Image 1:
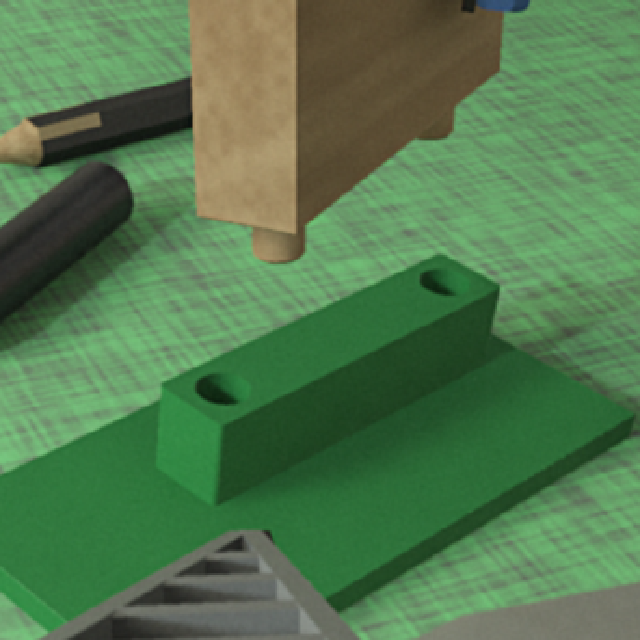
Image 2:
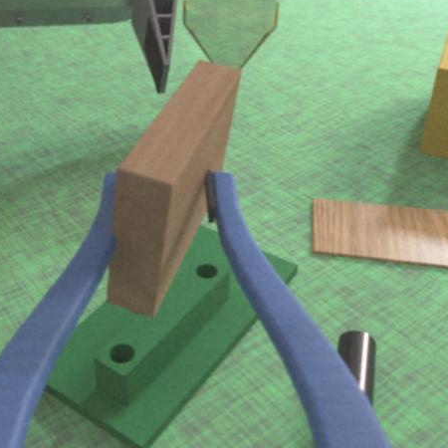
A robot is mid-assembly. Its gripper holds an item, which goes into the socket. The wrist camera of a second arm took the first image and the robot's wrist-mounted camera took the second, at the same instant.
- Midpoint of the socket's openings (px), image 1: [339, 332]
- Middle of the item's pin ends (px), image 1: [359, 190]
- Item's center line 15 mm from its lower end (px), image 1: [362, 74]
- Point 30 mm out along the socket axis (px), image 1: [368, 129]
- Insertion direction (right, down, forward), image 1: [-0.05, 0.72, 0.69]
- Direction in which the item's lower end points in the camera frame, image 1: [0.05, 0.79, 0.61]
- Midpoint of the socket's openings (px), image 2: [167, 309]
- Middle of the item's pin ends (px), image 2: [166, 254]
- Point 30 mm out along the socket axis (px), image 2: [166, 233]
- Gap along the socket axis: 2.2 cm
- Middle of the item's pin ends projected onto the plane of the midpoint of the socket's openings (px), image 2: [167, 308]
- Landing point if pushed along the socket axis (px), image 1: [339, 333]
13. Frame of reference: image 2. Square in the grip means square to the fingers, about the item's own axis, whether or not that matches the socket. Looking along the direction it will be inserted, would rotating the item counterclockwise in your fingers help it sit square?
Yes
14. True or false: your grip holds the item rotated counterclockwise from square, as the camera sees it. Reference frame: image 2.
False
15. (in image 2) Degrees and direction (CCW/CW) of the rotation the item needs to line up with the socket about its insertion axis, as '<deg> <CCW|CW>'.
17 CW
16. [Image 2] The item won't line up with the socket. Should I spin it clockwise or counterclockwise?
Spin it 17° clockwise.
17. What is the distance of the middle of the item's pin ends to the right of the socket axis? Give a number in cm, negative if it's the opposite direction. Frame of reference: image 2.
0.0
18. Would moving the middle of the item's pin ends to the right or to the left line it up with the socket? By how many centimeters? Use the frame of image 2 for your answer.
0.0 cm
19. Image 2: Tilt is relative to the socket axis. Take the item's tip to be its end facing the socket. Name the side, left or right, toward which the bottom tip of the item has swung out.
left
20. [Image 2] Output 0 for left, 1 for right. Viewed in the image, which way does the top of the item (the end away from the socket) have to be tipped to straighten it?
0
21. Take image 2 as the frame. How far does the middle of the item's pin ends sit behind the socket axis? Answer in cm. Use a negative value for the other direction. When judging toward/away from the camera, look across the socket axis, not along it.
0.0
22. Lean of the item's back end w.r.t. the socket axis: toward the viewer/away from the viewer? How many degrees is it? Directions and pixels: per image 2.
Toward, 5°
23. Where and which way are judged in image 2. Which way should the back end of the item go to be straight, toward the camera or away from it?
Away from the camera, by 5°.
